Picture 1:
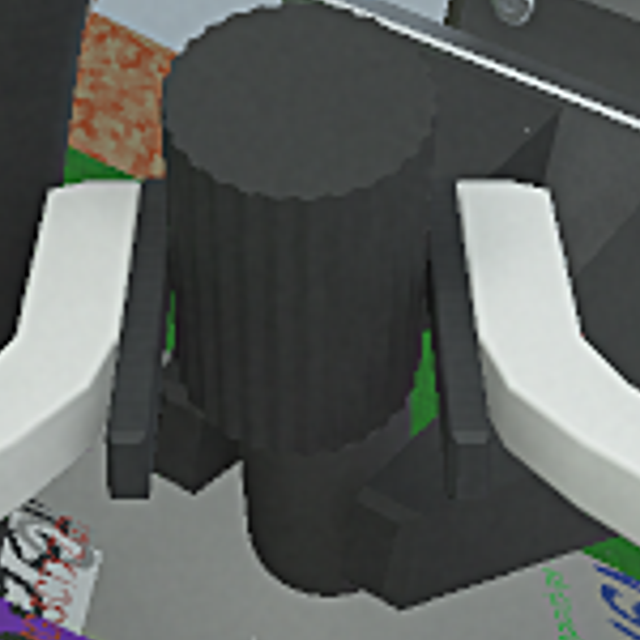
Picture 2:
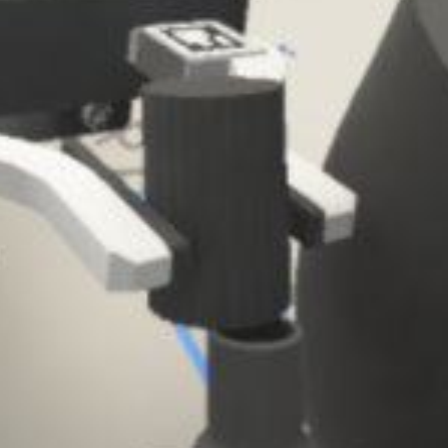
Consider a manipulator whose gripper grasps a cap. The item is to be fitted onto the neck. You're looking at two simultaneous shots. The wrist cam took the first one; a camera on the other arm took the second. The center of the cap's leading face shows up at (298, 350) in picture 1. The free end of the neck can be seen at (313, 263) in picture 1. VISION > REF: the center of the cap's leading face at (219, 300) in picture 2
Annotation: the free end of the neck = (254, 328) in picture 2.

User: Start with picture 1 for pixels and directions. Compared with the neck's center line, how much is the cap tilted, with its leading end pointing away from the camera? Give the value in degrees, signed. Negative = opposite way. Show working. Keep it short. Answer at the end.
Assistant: If it were straight, the cap would be seen about 37° from end-on
It's seen about 38° from end-on
Its back end leans 38 - 37 = 1° away from the camera, so its leading end points towards the camera
Final answer: -1
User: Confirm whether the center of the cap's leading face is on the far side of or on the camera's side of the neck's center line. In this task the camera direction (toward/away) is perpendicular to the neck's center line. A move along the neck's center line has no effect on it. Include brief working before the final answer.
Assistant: Picture 1: leading end at (298, 350), neck at (313, 263)
Picture 2: leading end at (219, 300), neck at (254, 328)
Let g be the gap along the axis, d the offset away from picture 1's camera, and s the offset to the right in picture 1
s ≈ -1.5 mm
In picture 1 it looks -5.7 mm out along the axis: 0.63 g + 0.77 d + 0.01 s = -5.7
In picture 2 it looks 2.8 mm out along the axis: 0.94 g - 0.25 d - 0.22 s = 2.8
Solving: g = 0.5 mm, d = -7.8 mm
Final answer: camera's side
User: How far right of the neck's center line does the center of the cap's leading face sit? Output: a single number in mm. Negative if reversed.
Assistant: -1.5
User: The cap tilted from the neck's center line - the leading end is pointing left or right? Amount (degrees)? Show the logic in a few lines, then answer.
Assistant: Leading end at (298, 350)
20 mm back along its center line: (298, 147)
If it were straight, that would be at (283, 151)
The difference has a component of 15.9 px right
At about 16.09 px/mm, that's 15.9 / 16.09 = 1.0 mm
Its back end leans asin(1.0 / 20) = 3° that way, so its leading end points left
Final answer: 3° left
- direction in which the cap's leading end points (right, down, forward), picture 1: [0.00, 0.79, 0.62]
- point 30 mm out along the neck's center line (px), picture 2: (253, 46)
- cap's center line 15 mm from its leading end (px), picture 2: (215, 168)
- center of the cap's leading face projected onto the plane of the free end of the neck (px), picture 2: (219, 305)
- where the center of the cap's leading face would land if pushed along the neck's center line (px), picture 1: (299, 355)
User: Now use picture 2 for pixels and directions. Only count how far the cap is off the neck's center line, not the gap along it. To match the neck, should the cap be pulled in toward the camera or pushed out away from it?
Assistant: Pulled in
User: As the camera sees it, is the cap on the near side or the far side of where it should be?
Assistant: the far side
